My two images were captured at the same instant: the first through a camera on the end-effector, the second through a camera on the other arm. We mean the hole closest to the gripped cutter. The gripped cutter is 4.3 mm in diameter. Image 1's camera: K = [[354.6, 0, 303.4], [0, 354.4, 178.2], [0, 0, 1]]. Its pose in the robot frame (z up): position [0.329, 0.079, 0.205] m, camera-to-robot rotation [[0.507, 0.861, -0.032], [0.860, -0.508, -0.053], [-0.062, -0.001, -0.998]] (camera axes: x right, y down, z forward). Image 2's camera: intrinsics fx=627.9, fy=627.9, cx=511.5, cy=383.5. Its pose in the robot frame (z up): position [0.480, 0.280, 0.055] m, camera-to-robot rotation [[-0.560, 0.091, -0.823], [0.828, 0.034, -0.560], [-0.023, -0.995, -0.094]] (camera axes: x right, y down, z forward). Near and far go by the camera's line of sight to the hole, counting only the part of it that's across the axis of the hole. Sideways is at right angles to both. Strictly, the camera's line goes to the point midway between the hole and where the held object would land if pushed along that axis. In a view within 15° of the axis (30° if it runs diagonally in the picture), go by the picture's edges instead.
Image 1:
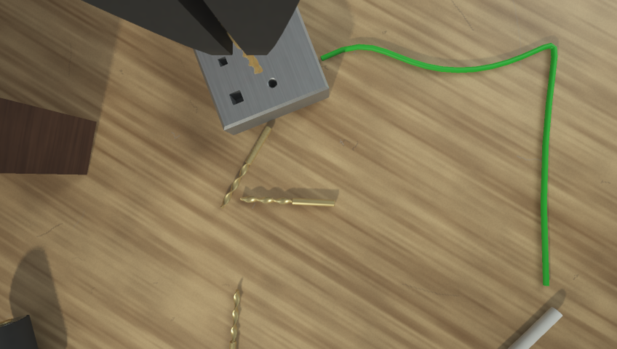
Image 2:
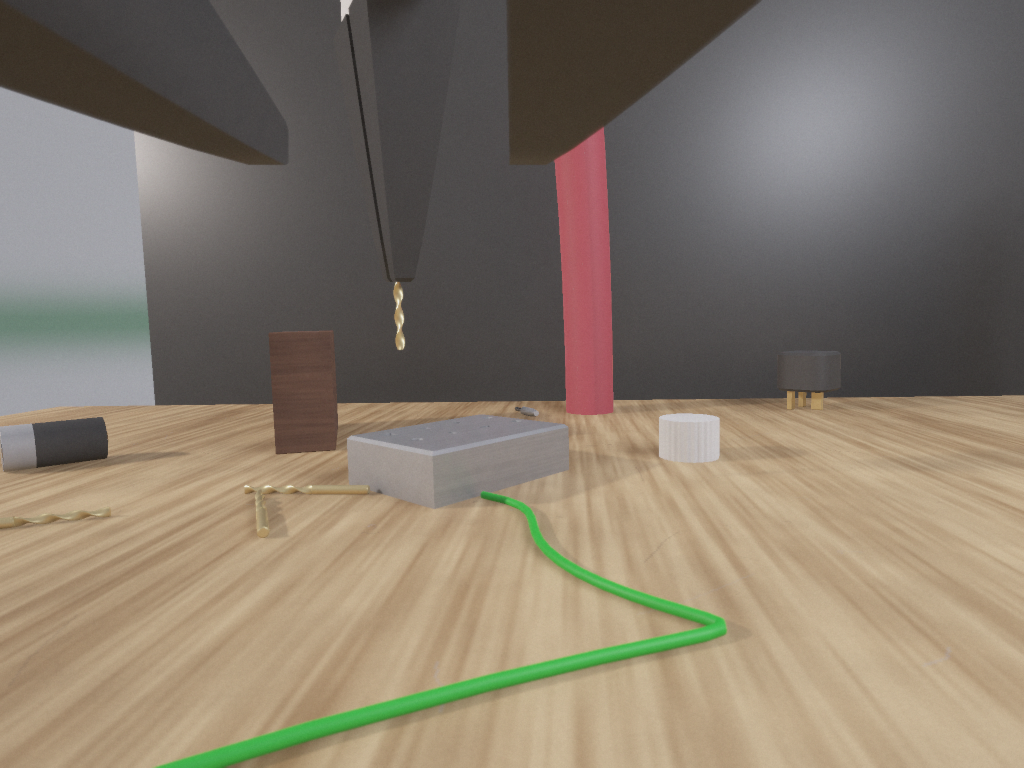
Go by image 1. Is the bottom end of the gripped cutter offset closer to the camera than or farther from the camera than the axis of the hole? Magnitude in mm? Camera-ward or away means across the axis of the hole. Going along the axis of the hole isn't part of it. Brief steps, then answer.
Image 1: lower end at (258, 71), hole at (272, 83)
Image 2: lower end at (400, 349), hole at (416, 439)
Let g be the gap along the axis, d the offset away from image 1's camera, and s the offset to the right in image 1
s ≈ -3.1 mm
In image 1 it looks 7.6 mm out along the axis: 0.3 g + 0.95 d + 0.02 s = 7.6
In image 2 it looks 41.3 mm out along the axis: 0.98 g + 0.13 d - 0.12 s = 41.3
Solving: g = 42.5 mm, d = -5.3 mm
Final answer: closer, 5.3 mm
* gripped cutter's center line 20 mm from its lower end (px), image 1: (248, 56)
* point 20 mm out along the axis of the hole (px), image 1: (266, 72)
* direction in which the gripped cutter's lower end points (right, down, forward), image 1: [0.06, 0.00, 1.00]
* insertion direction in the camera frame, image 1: [0.06, 0.00, 1.00]
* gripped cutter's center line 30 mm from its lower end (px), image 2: (397, 283)
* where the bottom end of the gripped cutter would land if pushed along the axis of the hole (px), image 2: (404, 440)
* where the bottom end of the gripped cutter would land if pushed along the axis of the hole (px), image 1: (272, 93)
